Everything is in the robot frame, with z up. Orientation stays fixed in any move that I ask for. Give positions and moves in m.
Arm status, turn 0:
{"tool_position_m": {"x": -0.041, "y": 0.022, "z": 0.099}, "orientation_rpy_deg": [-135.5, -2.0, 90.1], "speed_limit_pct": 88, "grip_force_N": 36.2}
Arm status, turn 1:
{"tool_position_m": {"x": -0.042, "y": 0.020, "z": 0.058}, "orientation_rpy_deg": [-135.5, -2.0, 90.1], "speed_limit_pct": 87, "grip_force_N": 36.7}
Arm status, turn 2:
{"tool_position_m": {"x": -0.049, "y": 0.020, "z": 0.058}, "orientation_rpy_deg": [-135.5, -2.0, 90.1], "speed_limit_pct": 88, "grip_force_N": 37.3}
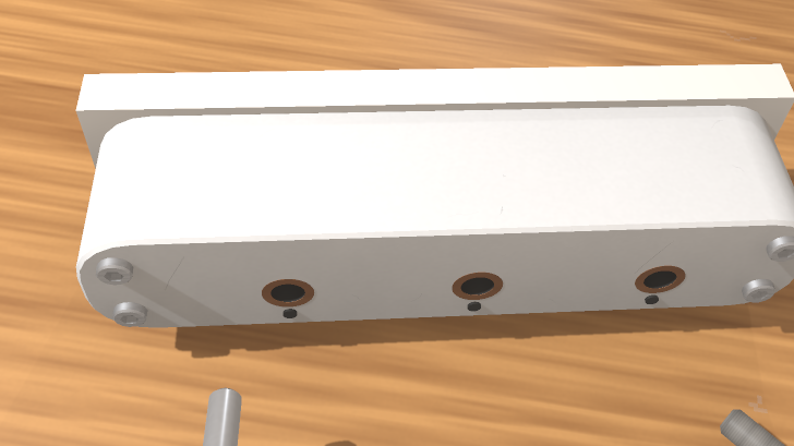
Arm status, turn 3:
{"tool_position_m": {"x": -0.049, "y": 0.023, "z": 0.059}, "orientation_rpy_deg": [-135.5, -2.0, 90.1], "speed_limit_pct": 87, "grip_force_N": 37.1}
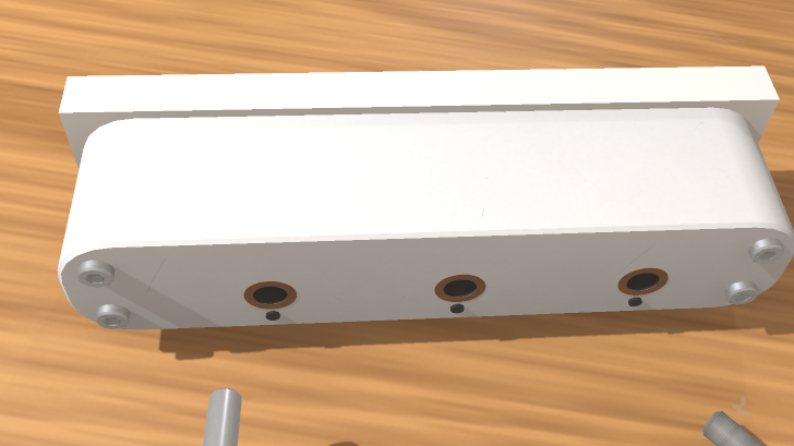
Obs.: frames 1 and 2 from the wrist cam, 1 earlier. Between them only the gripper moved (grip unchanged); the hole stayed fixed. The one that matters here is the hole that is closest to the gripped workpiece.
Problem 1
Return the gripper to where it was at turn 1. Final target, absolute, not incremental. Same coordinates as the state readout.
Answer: {"x": -0.042, "y": 0.020, "z": 0.058}
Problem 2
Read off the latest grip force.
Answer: 37.1 N
